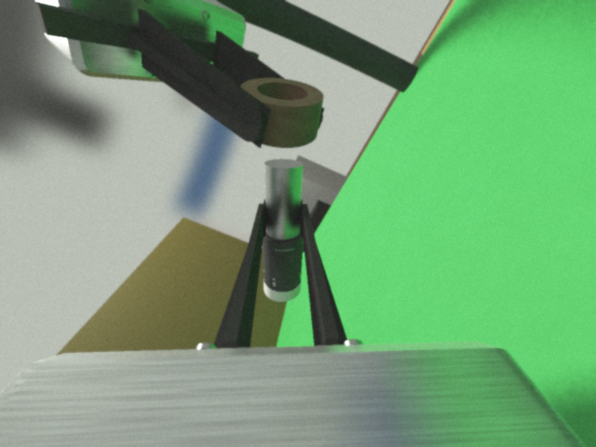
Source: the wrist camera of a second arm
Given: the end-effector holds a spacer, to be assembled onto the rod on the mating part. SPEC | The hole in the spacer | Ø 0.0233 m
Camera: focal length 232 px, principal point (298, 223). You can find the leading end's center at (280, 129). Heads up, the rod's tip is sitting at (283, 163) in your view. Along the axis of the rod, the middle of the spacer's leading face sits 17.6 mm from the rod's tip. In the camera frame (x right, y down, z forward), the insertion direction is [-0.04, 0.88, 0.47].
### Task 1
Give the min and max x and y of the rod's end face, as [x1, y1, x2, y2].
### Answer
[264, 159, 302, 168]
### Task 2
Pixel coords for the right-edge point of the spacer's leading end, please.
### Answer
(316, 132)
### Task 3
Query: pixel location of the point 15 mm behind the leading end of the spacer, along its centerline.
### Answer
(282, 98)
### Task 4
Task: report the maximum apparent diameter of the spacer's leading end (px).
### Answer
74 px
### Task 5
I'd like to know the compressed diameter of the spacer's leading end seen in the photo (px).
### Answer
33 px
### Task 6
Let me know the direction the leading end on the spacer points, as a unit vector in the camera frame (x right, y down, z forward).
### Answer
[-0.11, 0.69, 0.72]
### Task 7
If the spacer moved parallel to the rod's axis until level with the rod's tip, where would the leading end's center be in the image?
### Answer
(280, 164)
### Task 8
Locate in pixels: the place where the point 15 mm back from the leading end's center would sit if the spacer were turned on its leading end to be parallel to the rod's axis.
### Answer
(280, 96)
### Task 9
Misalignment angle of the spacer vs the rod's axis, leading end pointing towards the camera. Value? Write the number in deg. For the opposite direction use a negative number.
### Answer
-18
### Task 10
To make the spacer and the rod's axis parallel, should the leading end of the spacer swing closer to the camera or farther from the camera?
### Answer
Closer
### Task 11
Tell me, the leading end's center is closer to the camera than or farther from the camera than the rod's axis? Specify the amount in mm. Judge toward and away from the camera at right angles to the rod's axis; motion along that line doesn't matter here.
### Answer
Unclear from this view: somewhere between 8 mm closer and 2 mm farther. A closer look or another angle would help.
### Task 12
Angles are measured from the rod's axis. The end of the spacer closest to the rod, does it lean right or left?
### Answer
It leans left.
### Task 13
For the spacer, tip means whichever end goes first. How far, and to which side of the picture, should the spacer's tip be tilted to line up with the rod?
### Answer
3° to the right
